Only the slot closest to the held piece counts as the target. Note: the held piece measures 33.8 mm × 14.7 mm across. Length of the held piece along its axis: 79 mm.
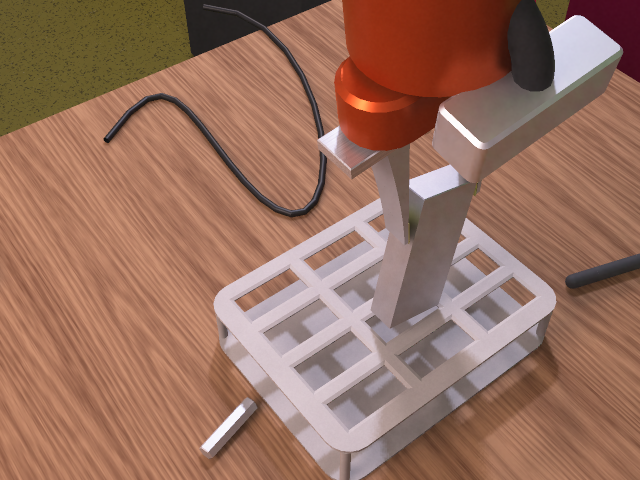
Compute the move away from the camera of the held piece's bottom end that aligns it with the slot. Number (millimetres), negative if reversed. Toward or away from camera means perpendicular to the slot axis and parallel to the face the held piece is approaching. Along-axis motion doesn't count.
-1

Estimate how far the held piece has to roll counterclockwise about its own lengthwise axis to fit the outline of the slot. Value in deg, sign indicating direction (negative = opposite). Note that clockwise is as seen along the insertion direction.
0

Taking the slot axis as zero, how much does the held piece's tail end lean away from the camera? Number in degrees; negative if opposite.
+10

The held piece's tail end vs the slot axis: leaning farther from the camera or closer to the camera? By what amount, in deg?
Farther, 10°

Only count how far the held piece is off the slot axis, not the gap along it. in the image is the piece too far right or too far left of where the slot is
too far right

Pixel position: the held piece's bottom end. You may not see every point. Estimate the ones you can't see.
(404, 308)

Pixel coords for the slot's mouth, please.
(402, 313)

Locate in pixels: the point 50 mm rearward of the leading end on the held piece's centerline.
(426, 231)

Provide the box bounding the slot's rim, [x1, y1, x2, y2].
[364, 286, 439, 342]

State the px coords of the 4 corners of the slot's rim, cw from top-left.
(364, 320), (417, 286), (439, 306), (386, 342)

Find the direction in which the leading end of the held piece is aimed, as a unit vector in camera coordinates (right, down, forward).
[-0.14, 0.77, 0.63]

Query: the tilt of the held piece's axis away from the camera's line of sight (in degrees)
48°

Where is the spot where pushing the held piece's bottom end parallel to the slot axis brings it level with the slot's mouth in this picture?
(404, 312)

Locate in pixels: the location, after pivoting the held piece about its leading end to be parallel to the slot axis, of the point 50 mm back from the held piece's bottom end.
(412, 242)
